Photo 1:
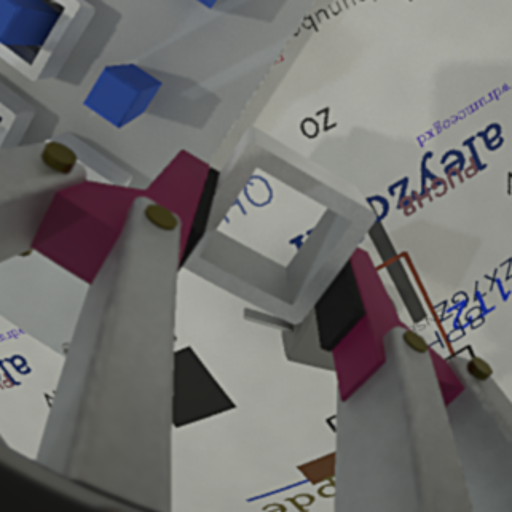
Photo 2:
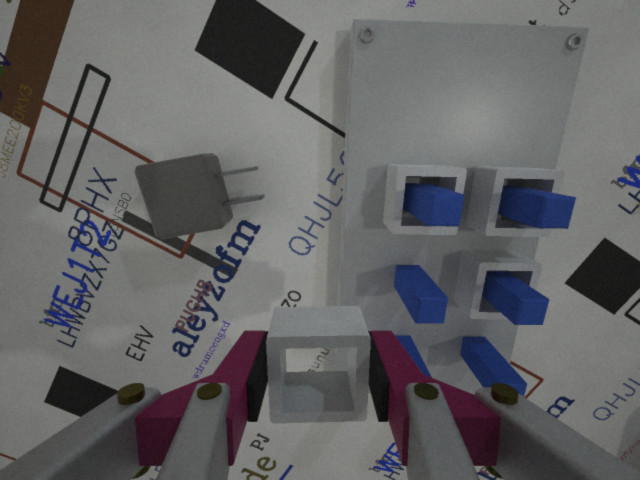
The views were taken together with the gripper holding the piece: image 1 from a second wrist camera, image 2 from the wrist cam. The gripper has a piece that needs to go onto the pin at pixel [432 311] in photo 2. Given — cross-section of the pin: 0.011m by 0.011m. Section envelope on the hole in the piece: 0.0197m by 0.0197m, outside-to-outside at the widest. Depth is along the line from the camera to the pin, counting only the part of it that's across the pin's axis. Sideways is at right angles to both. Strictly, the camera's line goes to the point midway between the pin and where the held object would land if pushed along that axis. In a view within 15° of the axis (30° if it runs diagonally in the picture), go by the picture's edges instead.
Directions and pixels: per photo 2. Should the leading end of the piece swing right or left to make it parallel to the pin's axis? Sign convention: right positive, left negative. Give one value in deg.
2
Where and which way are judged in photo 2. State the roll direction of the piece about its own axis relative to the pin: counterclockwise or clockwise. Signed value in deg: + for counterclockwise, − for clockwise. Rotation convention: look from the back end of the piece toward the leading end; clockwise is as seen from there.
1
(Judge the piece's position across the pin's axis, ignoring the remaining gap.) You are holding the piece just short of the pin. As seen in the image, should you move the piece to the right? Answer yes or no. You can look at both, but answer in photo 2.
Yes
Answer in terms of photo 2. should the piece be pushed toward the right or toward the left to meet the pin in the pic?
toward the right
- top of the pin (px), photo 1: (111, 97)
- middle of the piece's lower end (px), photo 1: (271, 209)
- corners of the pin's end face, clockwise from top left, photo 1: (105, 70), (137, 92), (117, 124), (86, 103)
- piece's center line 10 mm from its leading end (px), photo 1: (273, 227)
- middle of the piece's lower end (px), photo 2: (316, 344)
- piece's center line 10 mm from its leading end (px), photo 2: (317, 364)
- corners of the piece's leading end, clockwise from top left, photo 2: (273, 306), (360, 305), (357, 379), (276, 381)
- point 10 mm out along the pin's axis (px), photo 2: (442, 326)
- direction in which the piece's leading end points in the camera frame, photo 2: [-0.03, -0.25, 0.97]
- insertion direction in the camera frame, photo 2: [-0.01, -0.28, 0.96]
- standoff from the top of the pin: 18 mm
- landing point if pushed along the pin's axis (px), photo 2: (316, 314)
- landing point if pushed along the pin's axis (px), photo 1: (266, 186)
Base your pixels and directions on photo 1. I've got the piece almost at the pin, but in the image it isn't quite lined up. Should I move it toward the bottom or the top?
top
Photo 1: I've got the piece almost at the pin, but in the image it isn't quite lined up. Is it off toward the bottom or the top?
bottom
